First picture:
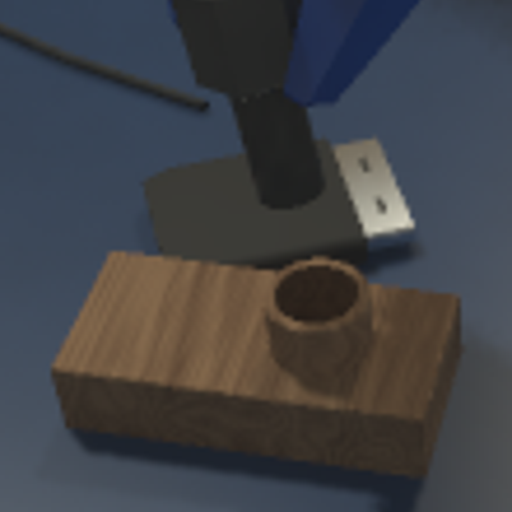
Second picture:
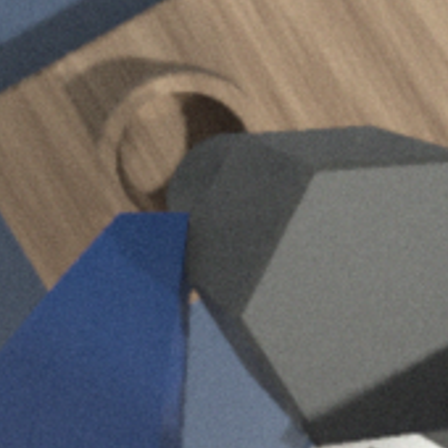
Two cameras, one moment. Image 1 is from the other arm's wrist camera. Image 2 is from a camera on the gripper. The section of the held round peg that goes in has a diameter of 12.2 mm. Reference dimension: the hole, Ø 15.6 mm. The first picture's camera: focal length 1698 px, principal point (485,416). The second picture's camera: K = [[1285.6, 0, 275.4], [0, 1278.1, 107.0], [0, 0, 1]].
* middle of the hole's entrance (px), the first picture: (316,293)
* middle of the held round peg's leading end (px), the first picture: (292,189)
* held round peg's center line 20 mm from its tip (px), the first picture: (264,89)
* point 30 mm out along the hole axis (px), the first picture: (302,165)
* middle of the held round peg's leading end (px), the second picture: (230,196)
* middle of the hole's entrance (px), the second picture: (185,160)
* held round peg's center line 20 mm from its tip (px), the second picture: (291,235)
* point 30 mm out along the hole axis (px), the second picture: (191,207)
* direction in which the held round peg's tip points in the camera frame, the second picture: [-0.28, -0.09, 0.96]
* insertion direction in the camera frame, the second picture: [-0.09, -0.10, 0.99]
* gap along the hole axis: 22.3 mm
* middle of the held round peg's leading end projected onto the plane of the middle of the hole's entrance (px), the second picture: (220,163)
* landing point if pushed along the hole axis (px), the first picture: (303,283)
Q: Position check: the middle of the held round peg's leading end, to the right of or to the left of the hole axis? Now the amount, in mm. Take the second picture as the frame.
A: 3.9 mm right
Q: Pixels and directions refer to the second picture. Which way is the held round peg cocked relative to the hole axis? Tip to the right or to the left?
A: left
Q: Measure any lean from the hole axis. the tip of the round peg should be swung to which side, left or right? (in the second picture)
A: right
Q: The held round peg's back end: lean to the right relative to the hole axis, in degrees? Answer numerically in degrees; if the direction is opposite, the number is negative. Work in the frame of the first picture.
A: -7.6
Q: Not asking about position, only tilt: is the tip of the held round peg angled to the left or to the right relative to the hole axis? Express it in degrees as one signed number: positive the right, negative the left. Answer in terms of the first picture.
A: 7.6
